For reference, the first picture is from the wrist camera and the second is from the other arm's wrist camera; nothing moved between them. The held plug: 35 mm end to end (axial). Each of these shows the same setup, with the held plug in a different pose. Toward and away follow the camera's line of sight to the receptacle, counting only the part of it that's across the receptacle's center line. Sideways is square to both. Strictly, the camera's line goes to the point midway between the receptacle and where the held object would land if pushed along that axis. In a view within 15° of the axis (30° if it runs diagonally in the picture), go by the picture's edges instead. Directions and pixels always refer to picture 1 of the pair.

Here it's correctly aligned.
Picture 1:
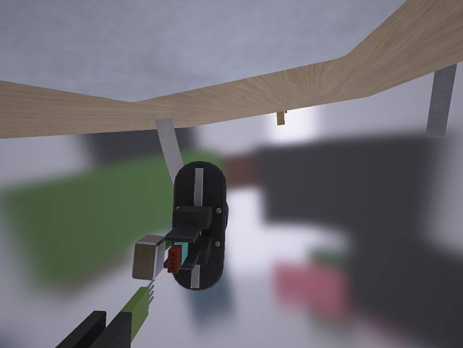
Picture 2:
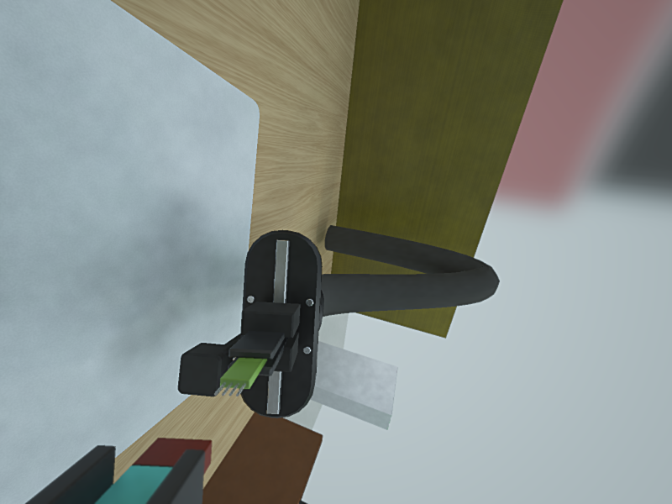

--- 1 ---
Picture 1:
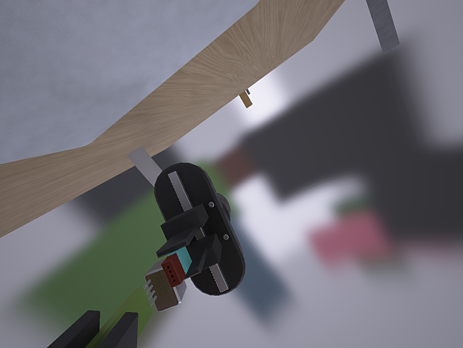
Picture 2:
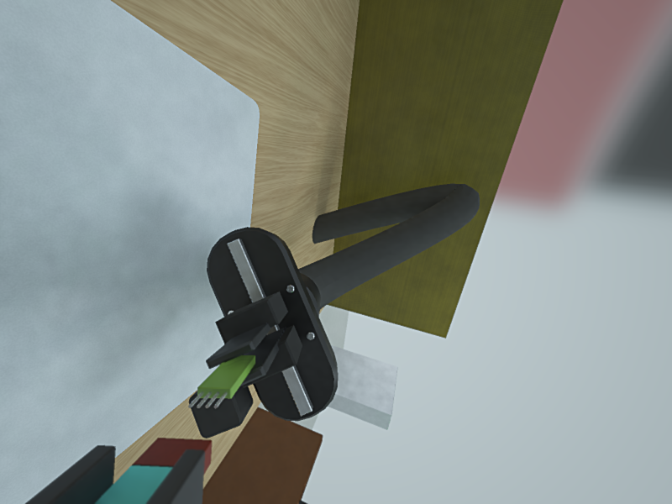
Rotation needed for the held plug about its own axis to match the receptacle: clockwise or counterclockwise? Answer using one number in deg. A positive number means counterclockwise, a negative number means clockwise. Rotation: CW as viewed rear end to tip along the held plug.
2

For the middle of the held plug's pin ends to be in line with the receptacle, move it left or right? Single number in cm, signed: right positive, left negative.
0.34

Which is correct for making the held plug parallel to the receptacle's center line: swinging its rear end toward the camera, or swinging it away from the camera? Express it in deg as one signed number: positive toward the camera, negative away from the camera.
0

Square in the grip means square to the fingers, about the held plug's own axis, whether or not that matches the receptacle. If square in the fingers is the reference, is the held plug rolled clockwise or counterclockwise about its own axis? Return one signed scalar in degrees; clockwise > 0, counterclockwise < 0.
-25

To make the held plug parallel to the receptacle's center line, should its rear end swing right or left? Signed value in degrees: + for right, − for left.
0
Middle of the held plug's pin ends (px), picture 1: (152, 288)
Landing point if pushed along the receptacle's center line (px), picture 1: (163, 273)

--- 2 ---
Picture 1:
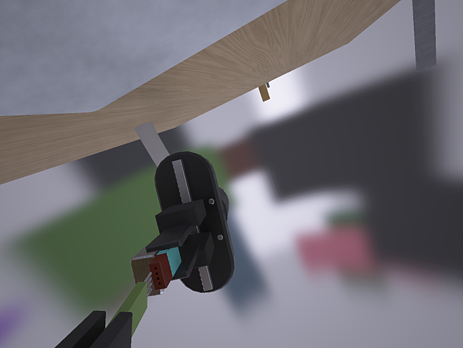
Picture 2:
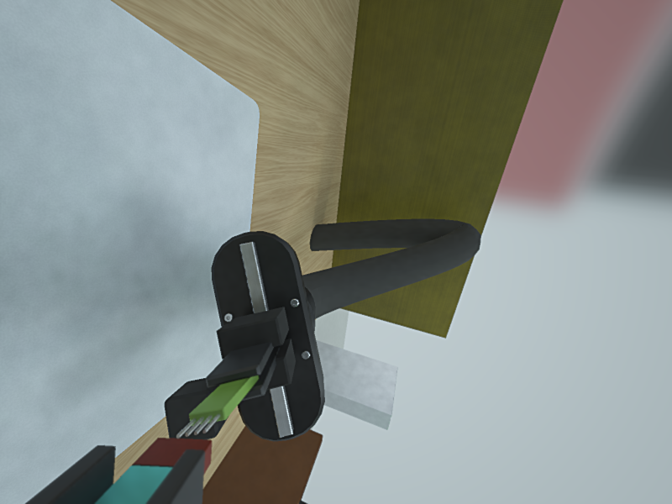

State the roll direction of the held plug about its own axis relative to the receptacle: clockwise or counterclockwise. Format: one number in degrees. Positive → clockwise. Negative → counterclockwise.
15

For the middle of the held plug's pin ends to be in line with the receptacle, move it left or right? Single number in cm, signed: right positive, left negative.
0.11

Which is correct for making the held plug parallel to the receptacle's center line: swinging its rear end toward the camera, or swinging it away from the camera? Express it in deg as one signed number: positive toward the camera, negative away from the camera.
2

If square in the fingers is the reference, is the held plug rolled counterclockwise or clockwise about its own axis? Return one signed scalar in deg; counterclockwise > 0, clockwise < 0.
0

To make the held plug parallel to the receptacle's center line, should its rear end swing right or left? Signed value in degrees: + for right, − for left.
-4
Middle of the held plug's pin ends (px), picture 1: (150, 280)
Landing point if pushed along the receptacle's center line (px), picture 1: (156, 273)

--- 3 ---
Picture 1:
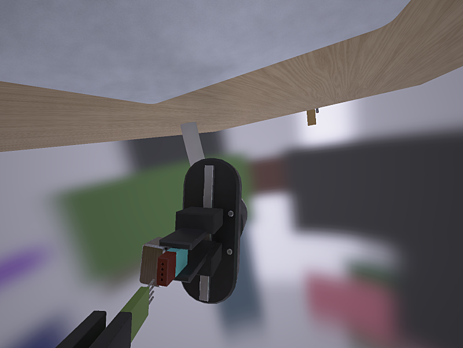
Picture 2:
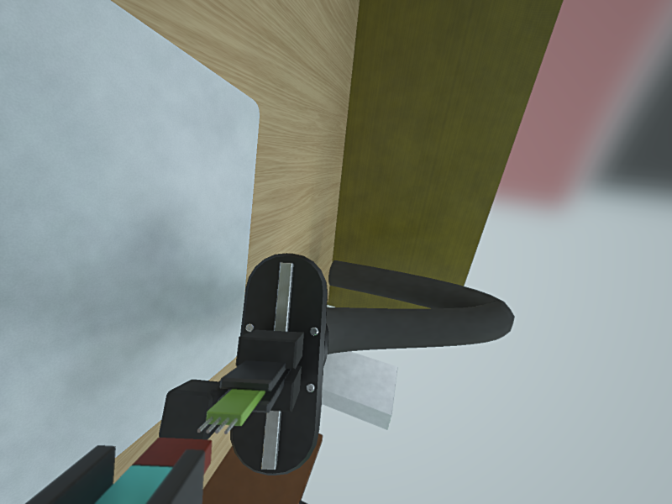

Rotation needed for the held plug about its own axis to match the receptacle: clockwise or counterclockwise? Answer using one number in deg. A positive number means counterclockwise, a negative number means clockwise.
0

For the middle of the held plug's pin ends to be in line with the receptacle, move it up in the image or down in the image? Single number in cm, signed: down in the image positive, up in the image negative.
-0.28

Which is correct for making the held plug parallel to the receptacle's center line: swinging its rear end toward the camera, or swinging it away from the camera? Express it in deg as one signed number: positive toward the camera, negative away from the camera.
-6

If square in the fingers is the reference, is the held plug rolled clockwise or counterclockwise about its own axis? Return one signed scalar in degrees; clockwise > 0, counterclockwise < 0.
0

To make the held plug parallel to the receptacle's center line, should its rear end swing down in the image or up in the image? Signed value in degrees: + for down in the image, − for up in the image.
-7
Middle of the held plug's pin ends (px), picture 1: (153, 288)
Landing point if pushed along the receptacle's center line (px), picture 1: (162, 279)

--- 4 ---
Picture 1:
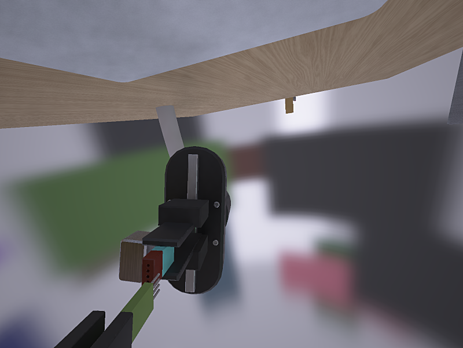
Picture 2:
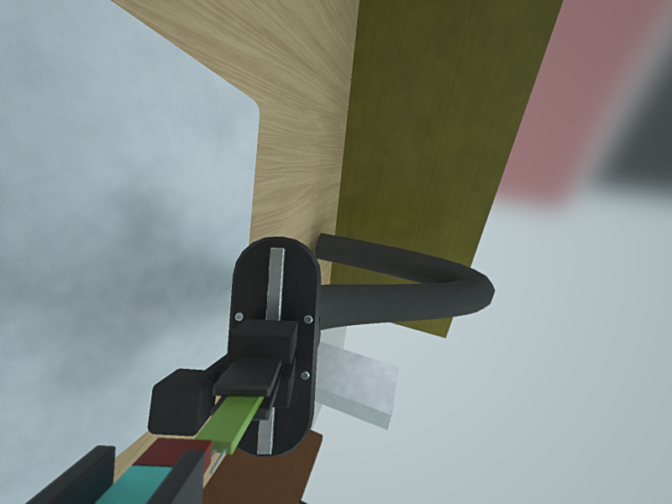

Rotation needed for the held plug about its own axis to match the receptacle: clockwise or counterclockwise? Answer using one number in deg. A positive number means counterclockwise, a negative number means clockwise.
0

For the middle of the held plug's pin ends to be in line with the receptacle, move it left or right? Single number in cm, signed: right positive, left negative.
-0.62

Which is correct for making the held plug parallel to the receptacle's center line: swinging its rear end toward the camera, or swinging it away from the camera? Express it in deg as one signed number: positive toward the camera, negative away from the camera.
5

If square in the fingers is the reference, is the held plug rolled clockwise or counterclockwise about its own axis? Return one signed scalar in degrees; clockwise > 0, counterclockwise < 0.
0
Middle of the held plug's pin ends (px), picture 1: (158, 282)
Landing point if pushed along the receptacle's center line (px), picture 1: (159, 281)
